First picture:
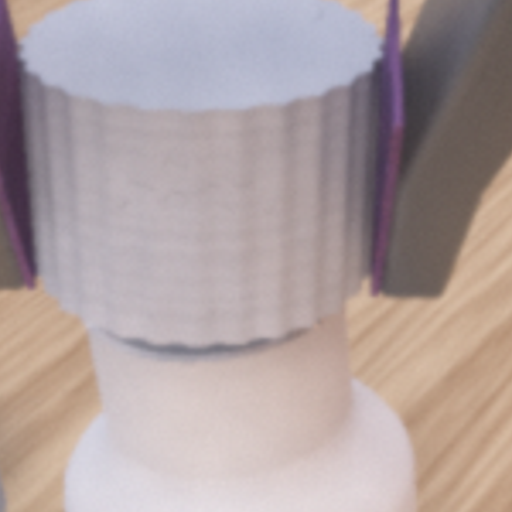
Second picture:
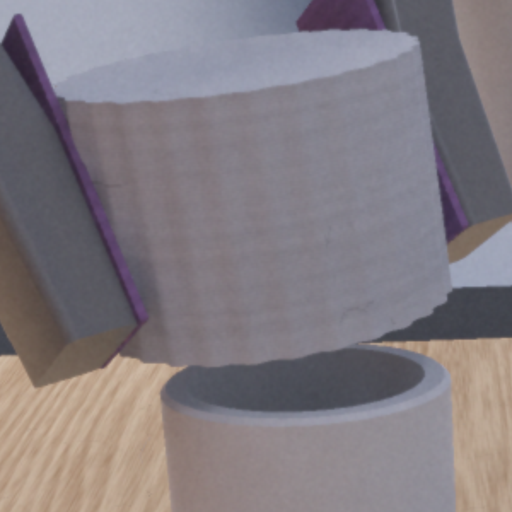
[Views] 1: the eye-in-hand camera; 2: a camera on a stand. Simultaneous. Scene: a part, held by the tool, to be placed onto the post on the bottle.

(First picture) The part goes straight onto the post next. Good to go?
No. Swing the part's top 6° left, pivoting on its lower end. Move the part 5 mm to the far side. Then push it straight on.
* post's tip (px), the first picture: (212, 284)
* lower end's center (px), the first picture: (204, 253)
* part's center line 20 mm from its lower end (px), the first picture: (201, 113)
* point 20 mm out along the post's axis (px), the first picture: (193, 152)
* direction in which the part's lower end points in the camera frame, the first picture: [0.01, 0.76, 0.65]
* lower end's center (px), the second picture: (279, 308)
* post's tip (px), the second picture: (306, 377)
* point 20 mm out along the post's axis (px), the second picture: (295, 216)
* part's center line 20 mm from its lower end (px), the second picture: (251, 148)
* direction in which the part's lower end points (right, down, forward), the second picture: [0.11, 0.91, 0.40]
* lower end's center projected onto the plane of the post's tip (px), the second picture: (283, 369)
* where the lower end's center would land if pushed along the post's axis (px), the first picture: (211, 304)
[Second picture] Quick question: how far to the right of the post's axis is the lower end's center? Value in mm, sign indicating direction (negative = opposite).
-3
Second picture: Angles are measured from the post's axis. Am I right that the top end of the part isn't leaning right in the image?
Yes
